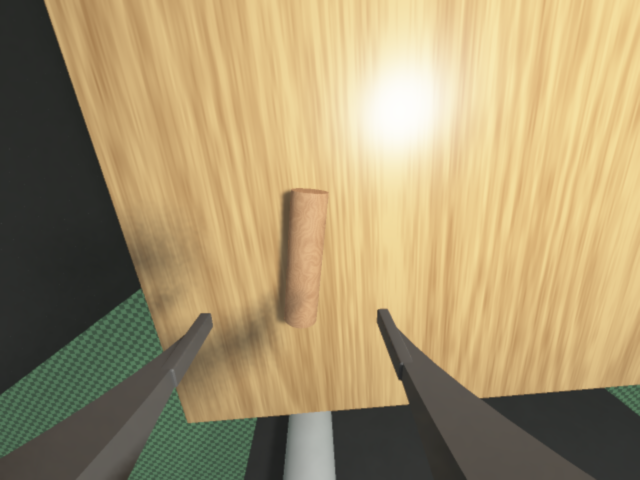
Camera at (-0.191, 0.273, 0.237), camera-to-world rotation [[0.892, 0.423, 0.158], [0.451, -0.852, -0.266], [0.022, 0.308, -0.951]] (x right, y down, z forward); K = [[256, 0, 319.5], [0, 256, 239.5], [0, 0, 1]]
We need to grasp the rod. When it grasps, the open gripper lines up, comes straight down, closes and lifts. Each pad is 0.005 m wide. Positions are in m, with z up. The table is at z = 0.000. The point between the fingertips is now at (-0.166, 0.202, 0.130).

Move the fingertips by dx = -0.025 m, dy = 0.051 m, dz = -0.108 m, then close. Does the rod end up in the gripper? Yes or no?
No

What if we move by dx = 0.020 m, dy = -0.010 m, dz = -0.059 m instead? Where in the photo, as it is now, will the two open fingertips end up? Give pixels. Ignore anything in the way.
(265, 291) and (375, 289)

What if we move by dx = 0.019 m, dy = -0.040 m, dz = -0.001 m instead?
(221, 388) and (368, 383)
